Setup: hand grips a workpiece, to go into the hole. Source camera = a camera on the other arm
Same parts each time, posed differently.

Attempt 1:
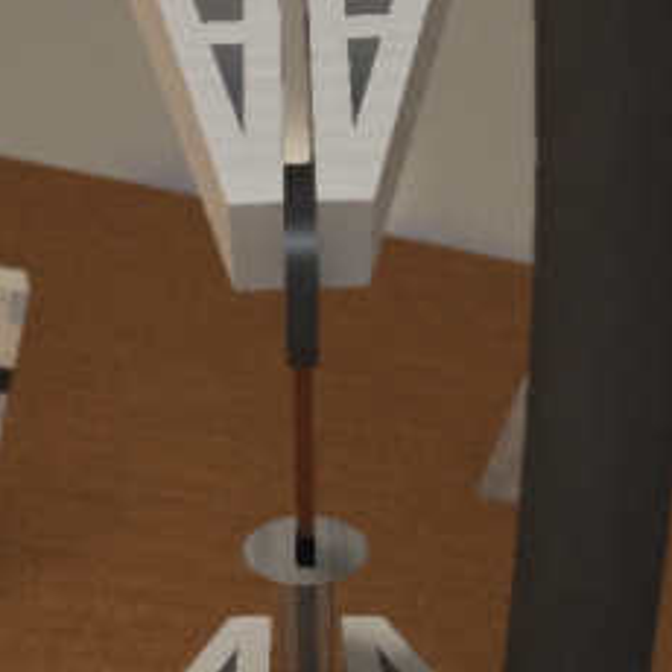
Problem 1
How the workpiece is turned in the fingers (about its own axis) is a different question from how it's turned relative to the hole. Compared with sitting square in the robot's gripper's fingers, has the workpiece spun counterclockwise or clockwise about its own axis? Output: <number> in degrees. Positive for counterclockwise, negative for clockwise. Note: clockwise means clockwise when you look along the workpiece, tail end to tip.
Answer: 0
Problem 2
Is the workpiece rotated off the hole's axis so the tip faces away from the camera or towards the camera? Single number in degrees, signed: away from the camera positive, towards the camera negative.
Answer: 0
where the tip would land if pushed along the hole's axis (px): (305, 549)
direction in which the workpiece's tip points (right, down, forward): [0.05, 0.92, 0.39]
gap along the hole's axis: 0.20 cm

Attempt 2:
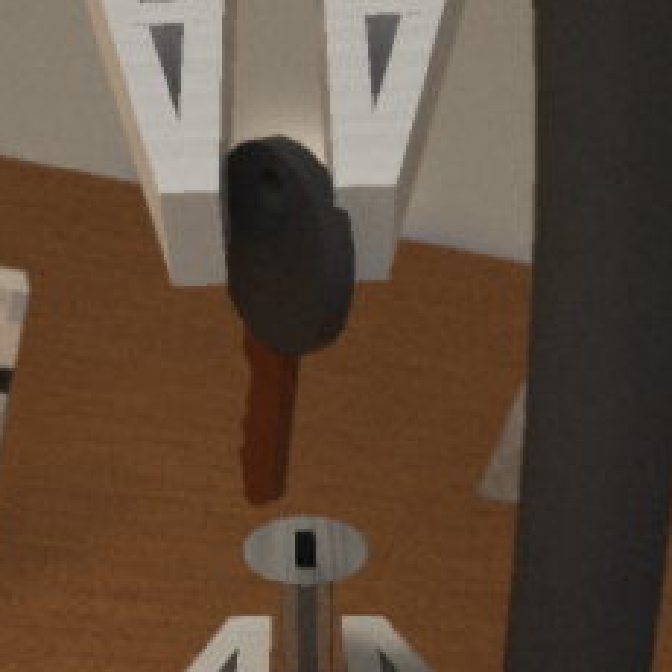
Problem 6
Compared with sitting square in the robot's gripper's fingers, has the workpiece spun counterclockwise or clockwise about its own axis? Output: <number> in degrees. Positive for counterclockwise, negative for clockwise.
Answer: +31
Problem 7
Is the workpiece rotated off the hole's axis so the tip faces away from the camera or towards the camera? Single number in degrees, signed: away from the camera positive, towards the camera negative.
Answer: +11
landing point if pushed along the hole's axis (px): (259, 549)
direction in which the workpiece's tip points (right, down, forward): [-0.04, 0.83, 0.56]
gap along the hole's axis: 0.62 cm

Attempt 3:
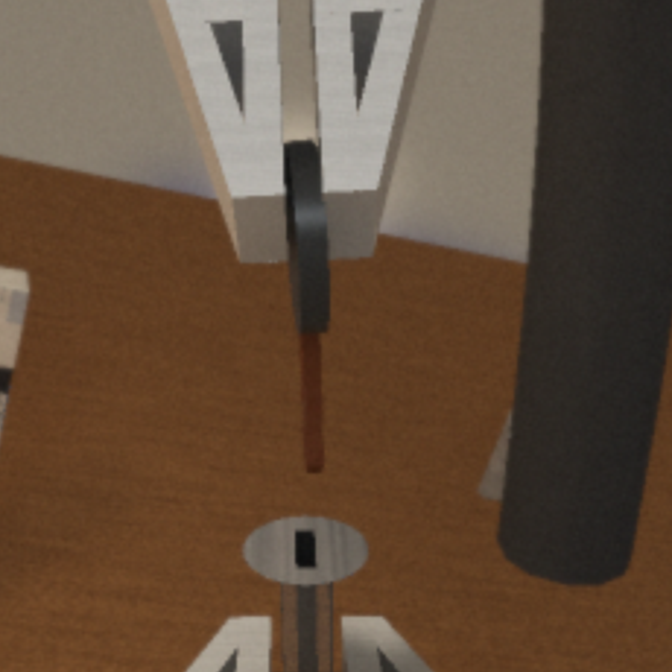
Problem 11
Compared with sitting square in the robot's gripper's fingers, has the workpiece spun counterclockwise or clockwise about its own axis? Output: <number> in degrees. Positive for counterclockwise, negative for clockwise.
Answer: +4
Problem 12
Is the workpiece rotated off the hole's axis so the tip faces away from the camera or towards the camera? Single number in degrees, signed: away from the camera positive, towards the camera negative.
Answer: +10
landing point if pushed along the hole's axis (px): (313, 489)
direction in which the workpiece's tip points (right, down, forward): [0.08, 0.83, 0.55]
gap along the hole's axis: 0.30 cm

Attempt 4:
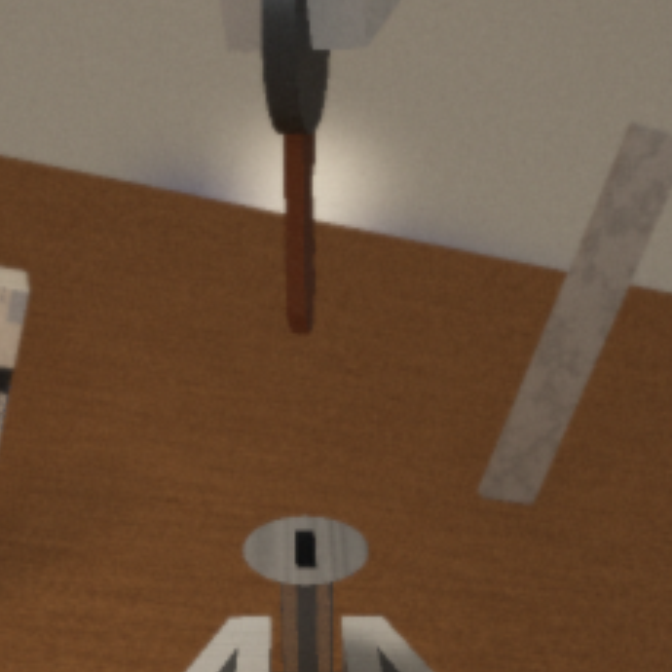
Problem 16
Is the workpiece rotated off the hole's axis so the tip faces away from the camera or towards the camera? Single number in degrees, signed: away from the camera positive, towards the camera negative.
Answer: 0
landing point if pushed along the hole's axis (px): (306, 528)
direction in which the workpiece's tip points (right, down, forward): [0.05, 0.92, 0.40]
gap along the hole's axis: 2.32 cm

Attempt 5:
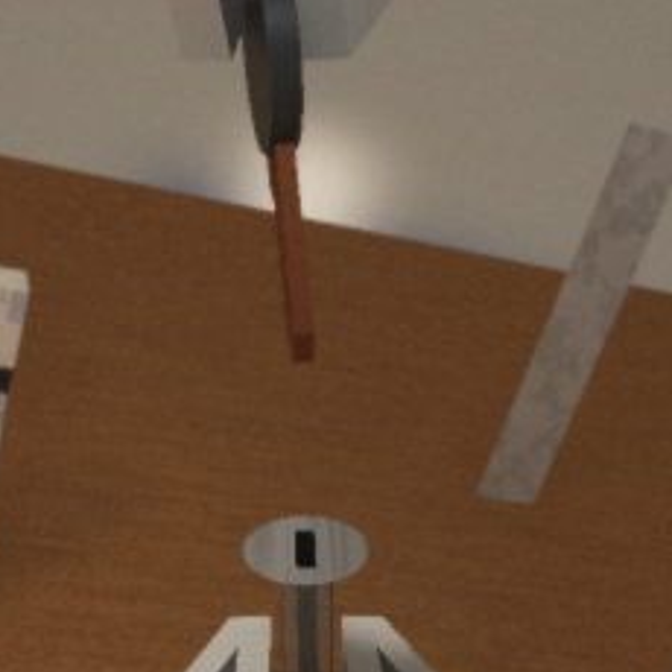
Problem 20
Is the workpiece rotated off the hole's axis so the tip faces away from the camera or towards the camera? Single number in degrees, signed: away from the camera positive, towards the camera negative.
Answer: -15
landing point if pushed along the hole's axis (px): (305, 555)
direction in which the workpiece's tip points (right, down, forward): [0.12, 0.98, 0.14]
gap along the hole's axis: 2.21 cm
